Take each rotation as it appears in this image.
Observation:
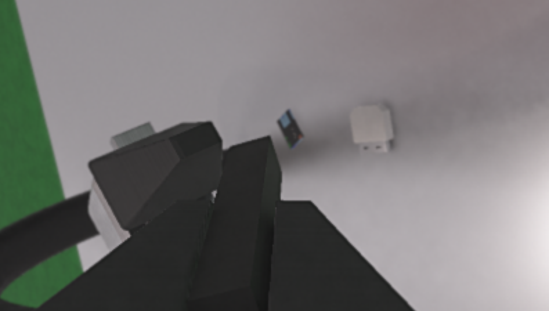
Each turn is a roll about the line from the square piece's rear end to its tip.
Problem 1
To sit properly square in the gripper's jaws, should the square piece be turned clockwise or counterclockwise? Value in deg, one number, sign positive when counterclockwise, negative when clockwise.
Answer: -16
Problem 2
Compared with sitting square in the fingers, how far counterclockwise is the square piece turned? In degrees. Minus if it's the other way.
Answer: 16
